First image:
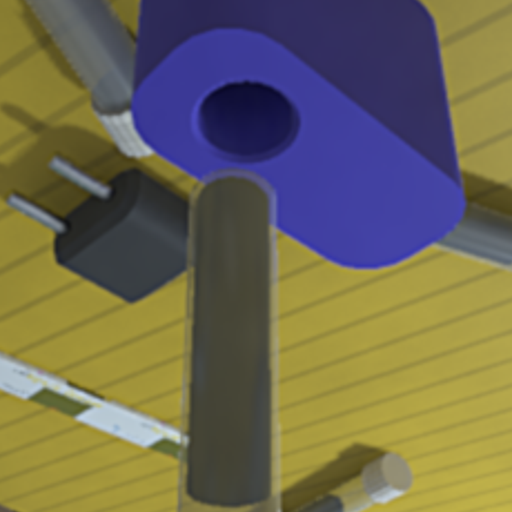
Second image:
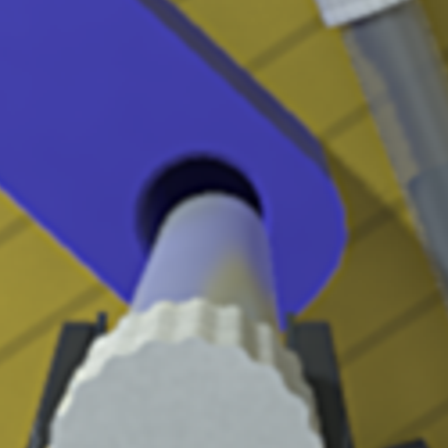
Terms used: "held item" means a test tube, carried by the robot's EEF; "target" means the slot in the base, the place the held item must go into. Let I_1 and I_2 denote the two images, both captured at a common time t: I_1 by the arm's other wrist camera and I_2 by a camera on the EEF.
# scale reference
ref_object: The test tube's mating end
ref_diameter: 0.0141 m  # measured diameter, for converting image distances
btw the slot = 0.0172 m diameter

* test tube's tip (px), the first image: [233, 194]
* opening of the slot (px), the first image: [245, 123]
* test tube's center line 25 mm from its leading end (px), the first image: [231, 323]
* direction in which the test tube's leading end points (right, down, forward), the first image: [0.00, -0.89, 0.45]
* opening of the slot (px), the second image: [202, 218]
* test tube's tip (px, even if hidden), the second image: [214, 249]
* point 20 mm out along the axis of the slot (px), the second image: [196, 247]
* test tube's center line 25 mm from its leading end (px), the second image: [209, 283]
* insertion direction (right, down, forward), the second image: [0.01, -0.07, 1.00]
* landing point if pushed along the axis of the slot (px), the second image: [217, 224]
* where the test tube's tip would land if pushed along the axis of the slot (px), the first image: [233, 120]

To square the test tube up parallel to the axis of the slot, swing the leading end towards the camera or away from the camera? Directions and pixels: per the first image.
away

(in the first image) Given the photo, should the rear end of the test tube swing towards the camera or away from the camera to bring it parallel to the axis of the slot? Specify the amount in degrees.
3° towards

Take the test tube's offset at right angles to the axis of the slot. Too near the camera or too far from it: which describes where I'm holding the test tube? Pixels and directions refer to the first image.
Too near the camera.

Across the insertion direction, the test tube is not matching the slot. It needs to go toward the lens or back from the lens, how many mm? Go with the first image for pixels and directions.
Back from the lens, 1 mm.
